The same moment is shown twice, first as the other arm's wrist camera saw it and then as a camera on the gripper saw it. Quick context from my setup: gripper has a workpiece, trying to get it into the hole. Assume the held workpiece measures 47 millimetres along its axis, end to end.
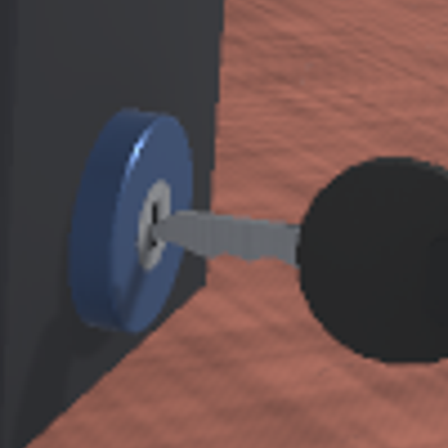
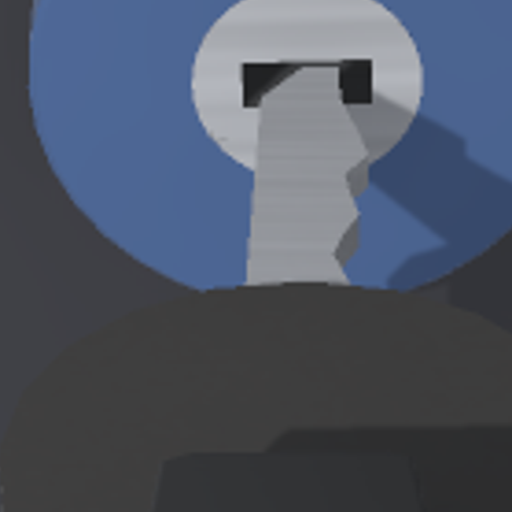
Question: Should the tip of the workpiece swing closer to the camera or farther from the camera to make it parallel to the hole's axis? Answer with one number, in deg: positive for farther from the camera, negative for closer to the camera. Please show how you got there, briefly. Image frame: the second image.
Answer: If it were straight, the workpiece would be seen about 32° from end-on
It's seen about 32° from end-on
Its tail end leans 32 - 32 = 0°
=> 0
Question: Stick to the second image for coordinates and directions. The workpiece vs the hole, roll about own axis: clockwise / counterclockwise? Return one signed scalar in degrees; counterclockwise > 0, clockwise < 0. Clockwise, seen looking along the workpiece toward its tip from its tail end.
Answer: -1
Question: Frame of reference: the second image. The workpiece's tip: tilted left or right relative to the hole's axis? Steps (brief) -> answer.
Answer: Tip at [321, 82]
20 mm back along its center line: [307, 308]
If it were straight, that would be at [327, 308]
The difference has a component of 19.6 px left
At about 20.78 px/mm, that's 19.6 / 20.78 = 0.9 mm
Its tail end leans asin(0.9 / 20) = 3° that way, so its tip points right
=> Right
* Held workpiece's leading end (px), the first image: [155, 230]
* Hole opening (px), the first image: [154, 225]
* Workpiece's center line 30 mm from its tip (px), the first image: [374, 258]
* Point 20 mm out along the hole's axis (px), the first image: [298, 250]
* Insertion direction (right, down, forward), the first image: [-0.95, -0.16, 0.26]
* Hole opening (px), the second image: [307, 83]
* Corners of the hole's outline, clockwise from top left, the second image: [241, 62], [371, 58], [372, 103], [243, 107]
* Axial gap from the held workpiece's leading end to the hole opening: 0.2 mm
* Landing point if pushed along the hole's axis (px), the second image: [321, 80]
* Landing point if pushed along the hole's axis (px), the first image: [154, 230]
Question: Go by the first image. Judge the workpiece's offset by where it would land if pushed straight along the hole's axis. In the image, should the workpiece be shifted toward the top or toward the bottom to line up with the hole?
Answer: Toward the top
